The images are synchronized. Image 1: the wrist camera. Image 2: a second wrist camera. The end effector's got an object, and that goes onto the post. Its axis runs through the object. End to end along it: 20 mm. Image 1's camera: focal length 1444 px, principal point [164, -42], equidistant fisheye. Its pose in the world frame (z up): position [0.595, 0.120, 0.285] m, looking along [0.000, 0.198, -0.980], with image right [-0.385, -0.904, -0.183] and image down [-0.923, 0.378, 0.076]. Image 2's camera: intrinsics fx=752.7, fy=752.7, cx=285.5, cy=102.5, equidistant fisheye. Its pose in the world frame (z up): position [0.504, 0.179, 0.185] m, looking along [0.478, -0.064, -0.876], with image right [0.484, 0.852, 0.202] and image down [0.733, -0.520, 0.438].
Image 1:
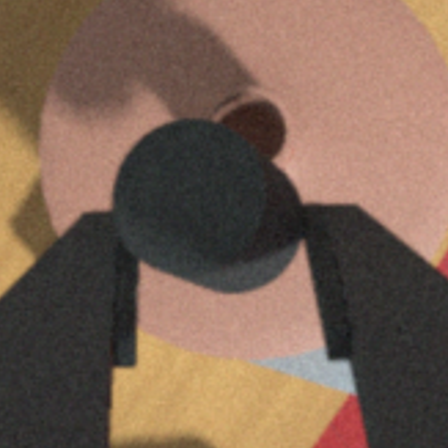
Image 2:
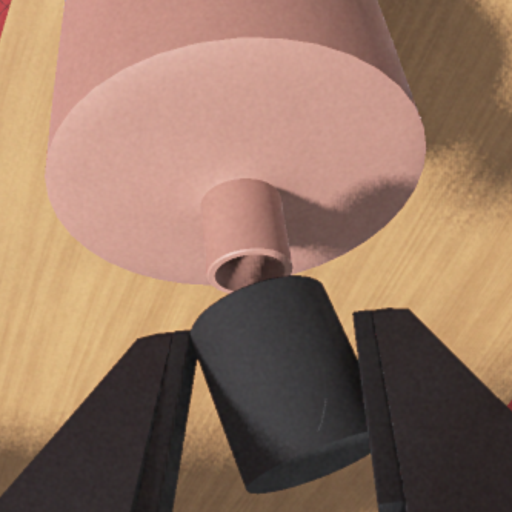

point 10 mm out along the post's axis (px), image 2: [258, 335]
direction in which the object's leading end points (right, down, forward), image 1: [0.30, 0.32, 0.90]
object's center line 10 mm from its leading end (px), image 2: [287, 386]
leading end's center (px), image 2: [257, 313]
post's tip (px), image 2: [250, 273]
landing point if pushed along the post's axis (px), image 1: [239, 229]
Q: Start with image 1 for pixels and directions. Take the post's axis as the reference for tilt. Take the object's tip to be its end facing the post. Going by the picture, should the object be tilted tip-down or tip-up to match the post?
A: tip-up
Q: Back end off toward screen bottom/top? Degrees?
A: Toward screen top, 5°
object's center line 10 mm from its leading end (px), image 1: [212, 210]
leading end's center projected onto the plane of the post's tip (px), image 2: [245, 222]
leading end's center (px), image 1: [235, 223]
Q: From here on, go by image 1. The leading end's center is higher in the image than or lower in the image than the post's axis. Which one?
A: lower
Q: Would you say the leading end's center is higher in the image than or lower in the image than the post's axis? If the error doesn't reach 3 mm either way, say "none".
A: lower
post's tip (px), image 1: [247, 131]
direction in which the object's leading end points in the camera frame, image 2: [-0.36, -0.71, 0.60]
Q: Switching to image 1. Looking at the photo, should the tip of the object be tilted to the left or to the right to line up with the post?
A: To the left.
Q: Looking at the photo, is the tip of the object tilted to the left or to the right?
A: To the right.
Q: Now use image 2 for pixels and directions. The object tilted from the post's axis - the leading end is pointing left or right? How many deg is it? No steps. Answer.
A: 13° left
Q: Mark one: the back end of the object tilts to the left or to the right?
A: right
